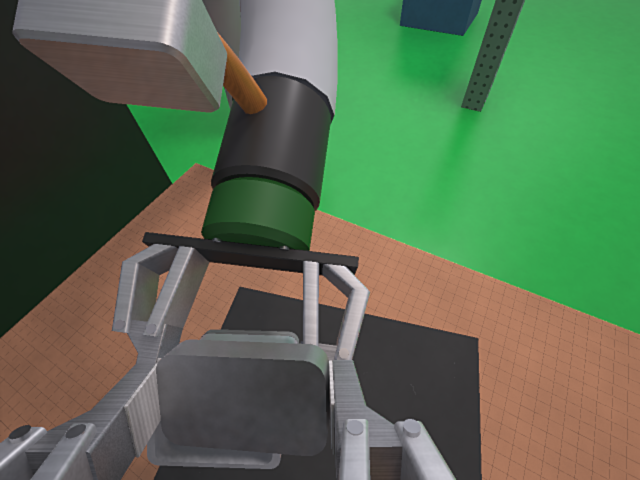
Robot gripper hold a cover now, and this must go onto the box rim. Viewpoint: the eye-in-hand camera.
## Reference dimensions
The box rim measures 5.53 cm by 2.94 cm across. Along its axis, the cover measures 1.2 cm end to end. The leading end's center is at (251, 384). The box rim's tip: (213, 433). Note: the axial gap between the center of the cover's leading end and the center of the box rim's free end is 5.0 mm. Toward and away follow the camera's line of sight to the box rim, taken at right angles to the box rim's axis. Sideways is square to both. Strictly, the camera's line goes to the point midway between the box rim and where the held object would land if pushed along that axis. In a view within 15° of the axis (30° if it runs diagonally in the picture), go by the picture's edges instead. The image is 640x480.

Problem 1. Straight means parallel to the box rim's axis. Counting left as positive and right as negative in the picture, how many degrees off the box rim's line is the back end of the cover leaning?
5°
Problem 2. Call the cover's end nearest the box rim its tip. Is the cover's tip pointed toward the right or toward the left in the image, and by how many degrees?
Toward the right, 5°
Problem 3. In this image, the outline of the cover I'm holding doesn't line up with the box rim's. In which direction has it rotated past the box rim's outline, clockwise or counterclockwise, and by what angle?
Counterclockwise, 3°.
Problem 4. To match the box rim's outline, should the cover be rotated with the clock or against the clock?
with
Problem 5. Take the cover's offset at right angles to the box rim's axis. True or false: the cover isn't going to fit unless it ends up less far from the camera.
False
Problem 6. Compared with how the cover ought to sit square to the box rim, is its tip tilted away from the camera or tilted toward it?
Toward it
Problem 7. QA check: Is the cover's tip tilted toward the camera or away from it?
The tip is tilted 5° toward the camera.
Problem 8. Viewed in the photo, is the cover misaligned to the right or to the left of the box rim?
Right
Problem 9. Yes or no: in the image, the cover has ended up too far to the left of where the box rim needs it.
No
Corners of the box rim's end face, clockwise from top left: (145, 397), (281, 402), (280, 469), (147, 465)
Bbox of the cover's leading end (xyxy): [173, 338, 330, 431]
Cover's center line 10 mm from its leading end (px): (241, 400)
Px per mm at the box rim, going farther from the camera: 2.3
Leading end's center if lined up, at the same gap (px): (209, 442)
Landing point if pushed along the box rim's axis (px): (254, 377)
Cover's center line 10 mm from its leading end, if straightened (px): (245, 399)
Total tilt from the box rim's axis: 8 degrees
